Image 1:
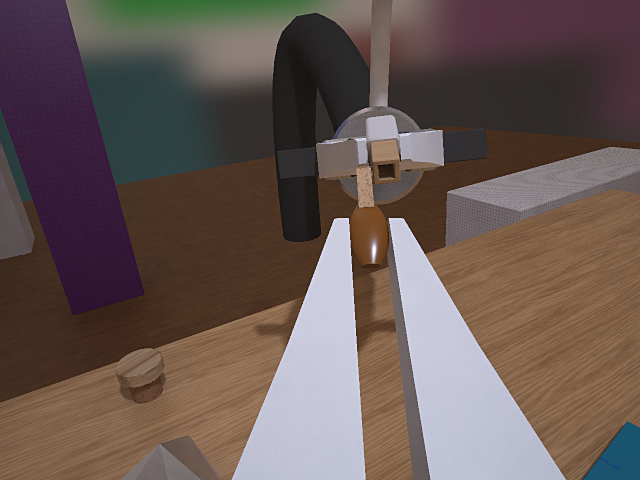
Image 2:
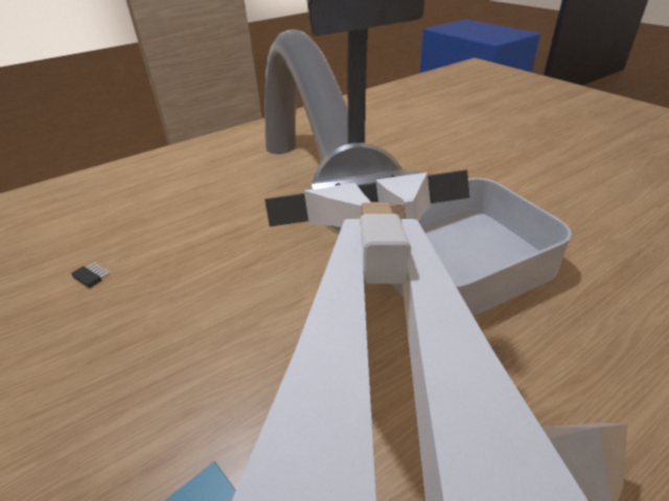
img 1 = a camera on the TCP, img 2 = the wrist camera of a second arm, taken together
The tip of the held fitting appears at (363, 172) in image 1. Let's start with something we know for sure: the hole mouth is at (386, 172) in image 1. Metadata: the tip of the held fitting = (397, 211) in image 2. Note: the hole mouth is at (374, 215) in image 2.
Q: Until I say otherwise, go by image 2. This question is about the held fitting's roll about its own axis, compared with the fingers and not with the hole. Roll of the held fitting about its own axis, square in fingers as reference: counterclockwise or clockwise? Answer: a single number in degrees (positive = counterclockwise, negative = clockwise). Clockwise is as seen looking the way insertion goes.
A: 6
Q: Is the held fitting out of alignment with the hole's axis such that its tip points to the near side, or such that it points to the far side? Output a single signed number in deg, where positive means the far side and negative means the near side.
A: -18
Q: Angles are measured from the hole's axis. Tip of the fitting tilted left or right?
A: Right
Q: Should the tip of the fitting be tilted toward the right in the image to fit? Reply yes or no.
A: no
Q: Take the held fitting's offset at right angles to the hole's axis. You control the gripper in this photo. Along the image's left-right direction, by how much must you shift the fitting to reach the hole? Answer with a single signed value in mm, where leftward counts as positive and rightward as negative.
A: +8.2 mm
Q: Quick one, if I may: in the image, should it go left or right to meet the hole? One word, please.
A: left
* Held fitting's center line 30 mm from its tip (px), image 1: (368, 240)
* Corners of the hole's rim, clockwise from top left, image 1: (378, 165), (394, 163), (395, 178), (379, 179)
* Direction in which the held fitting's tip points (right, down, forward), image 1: [0.00, -0.82, 0.57]
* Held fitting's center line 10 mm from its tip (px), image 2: (393, 211)
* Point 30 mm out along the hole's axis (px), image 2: (368, 191)
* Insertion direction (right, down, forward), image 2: [0.00, 0.41, -0.91]
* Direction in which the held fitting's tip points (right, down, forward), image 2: [0.01, 0.09, -1.00]
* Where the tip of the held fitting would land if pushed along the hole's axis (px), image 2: (398, 212)
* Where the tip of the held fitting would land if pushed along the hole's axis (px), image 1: (363, 171)
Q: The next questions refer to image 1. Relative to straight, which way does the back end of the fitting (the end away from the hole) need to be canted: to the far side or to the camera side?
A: Camera side
